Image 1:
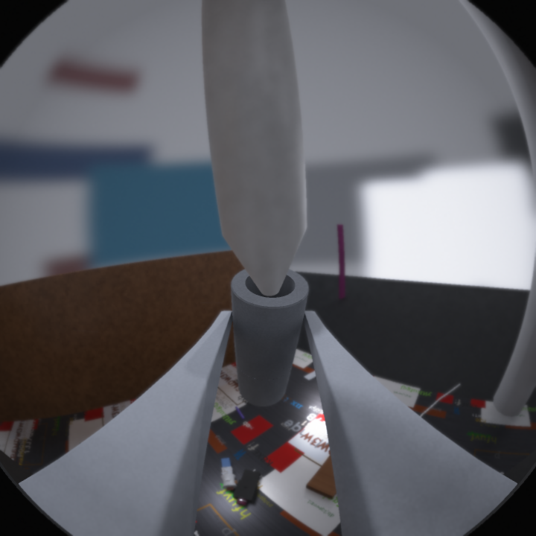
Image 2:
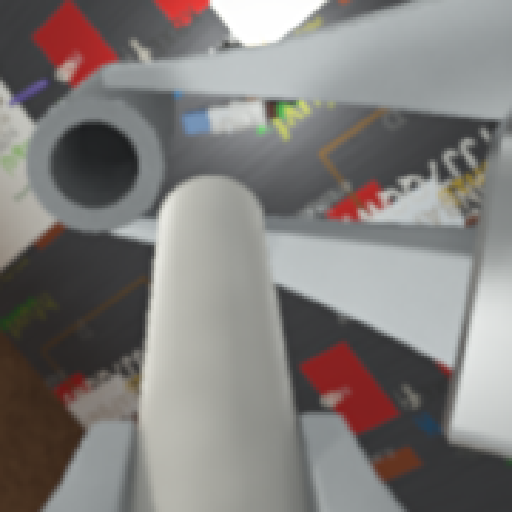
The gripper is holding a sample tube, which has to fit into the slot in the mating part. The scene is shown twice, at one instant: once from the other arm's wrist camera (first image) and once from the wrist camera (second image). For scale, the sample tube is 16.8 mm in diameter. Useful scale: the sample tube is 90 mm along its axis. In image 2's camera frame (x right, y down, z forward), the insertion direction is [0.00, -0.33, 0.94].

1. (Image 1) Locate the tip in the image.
(270, 290)
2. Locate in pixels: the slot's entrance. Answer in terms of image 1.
(270, 282)
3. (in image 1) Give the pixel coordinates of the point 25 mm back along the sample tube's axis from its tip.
(259, 176)
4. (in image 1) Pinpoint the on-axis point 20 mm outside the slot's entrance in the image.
(274, 228)
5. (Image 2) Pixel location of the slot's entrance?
(94, 165)
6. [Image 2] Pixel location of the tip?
(210, 188)
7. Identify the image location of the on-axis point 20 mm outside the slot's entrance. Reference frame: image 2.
(78, 192)
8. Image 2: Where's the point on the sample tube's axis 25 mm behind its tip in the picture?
(212, 251)
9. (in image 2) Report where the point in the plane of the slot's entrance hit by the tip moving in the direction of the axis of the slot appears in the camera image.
(209, 172)
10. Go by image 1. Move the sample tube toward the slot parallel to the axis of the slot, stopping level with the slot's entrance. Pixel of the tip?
(267, 327)
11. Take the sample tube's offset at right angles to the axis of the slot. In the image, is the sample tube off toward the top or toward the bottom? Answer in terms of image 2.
Bottom
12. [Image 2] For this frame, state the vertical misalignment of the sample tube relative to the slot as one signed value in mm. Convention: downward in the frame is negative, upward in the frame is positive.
-1 mm
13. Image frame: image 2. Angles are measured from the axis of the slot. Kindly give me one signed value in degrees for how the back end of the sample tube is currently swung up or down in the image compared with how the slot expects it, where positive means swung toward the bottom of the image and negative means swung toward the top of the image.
+8°
